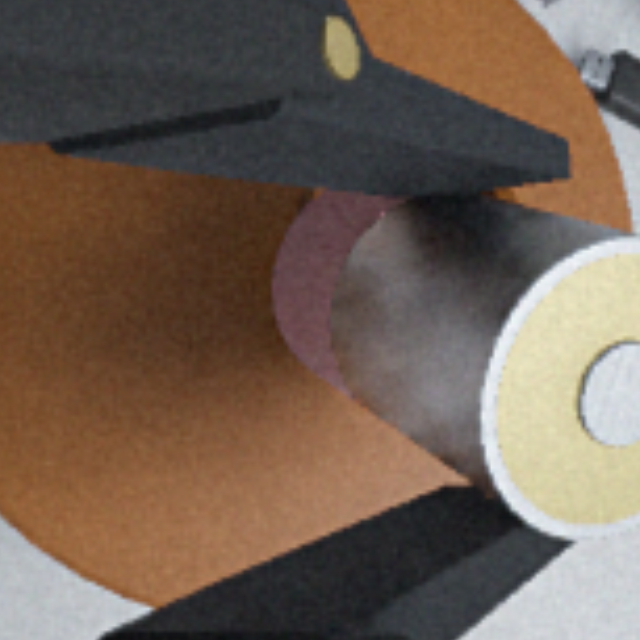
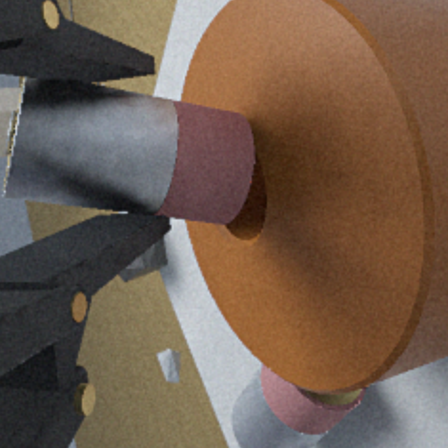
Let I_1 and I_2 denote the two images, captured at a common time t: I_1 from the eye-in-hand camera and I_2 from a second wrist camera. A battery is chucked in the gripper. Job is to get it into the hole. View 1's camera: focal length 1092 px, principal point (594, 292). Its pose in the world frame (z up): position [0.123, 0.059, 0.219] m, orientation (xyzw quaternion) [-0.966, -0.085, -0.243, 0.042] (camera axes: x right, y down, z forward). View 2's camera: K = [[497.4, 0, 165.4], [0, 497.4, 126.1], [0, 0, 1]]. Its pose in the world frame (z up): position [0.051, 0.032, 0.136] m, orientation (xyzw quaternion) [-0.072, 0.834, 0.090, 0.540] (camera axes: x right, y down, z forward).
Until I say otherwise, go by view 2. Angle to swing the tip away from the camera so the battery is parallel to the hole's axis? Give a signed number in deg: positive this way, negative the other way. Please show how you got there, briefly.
If it were straight, the battery would be seen about 60° from end-on
It's seen about 65° from end-on
Its rear end leans 65 - 60 = 5° away from the camera, so its tip points toward the camera
Answer: 5
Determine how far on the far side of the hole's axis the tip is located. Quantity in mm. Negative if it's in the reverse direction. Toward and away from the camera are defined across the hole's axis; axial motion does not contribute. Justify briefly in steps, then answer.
View 2: tip at (227, 168), hole at (231, 187)
View 1: tip at (380, 281), hole at (415, 235)
Let g be the gap along the axis, d the offset away from view 2's camera, and s the offset downward in view 2
s ≈ -6.0 mm
In view 2 it looks 0.2 mm out along the axis: 0.86 g + 0.5 d + 0.01 s = 0.2
In view 1 it looks -6.8 mm out along the axis: 0.34 g + 0.94 d + 0.07 s = -6.8
Solving: g = 5.4 mm, d = -8.7 mm
Answer: -8.7
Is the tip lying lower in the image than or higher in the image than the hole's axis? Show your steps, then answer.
Tip at (227, 168), hole at (231, 187)
Gap along the axis ≈ 5.4 mm
Pushed straight in, it lands at (243, 166)
Its miss has a component of 19.7 px up in the image
Scale that way ≈ 3.3 px/mm
Offset = 19.7 / 3.3 = 6.0 mm
Answer: higher
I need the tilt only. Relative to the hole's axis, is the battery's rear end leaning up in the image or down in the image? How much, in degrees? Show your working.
Tip at (227, 168)
50 mm back along its center line: (56, 140)
If it were straight, that would be at (57, 188)
The difference has a component of 49.2 px up in the image
At about 3.86 px/mm, that's 49.2 / 3.86 = 12.7 mm
Its rear end leans asin(12.7 / 50) = 15° that way, so its tip points down in the image
Answer: up, 15°
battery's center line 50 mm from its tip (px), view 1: (562, 365)
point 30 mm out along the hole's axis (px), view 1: (490, 216)
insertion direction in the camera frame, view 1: [-0.48, 0.04, 0.88]
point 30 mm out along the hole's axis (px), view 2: (141, 200)
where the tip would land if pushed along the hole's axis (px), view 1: (369, 283)
